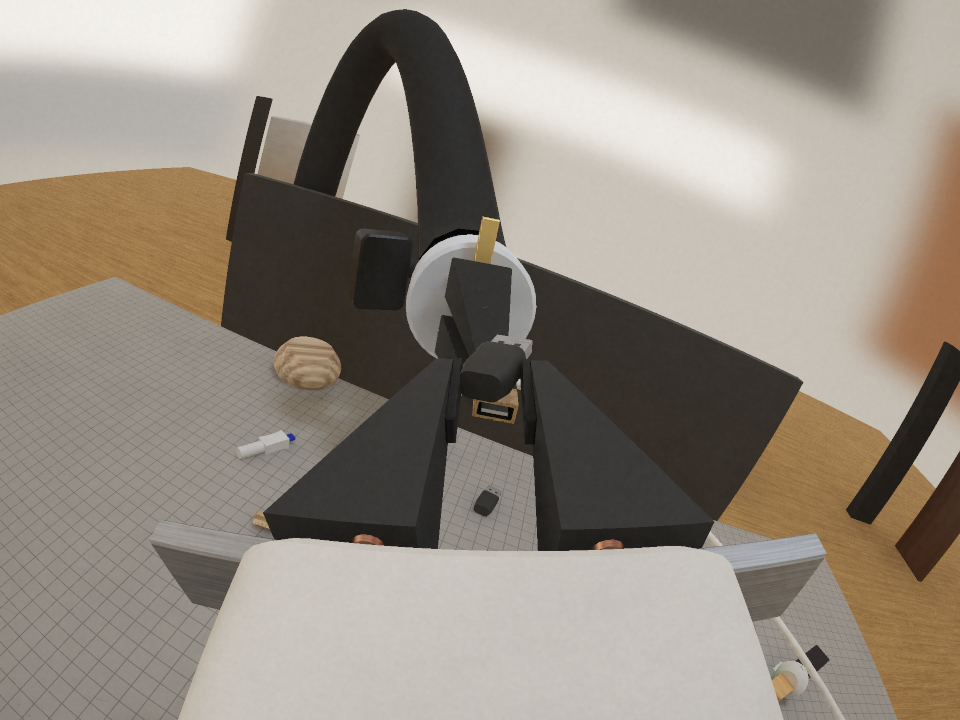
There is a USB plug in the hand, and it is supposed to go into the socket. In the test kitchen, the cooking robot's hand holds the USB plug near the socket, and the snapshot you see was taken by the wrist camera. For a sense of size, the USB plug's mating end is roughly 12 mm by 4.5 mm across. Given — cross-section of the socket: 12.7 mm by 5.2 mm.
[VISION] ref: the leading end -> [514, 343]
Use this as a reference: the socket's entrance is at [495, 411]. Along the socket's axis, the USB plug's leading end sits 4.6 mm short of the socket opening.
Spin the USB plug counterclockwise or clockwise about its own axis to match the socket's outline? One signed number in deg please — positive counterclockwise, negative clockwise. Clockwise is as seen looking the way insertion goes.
-10
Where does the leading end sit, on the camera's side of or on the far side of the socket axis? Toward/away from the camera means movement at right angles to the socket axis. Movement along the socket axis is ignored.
Camera's side
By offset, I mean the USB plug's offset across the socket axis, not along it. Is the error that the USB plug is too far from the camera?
No
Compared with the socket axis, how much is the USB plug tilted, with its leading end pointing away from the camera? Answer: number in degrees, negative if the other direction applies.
-2
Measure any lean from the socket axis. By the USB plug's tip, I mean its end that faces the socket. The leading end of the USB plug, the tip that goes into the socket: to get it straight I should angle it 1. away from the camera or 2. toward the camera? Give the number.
1
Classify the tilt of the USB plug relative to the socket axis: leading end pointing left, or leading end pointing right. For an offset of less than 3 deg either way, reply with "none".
Right
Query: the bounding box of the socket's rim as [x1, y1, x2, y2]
[476, 401, 514, 420]
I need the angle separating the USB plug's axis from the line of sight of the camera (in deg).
28
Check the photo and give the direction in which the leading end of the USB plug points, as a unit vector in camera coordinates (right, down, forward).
[0.35, -0.39, 0.85]
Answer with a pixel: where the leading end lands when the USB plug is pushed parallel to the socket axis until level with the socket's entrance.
[513, 338]
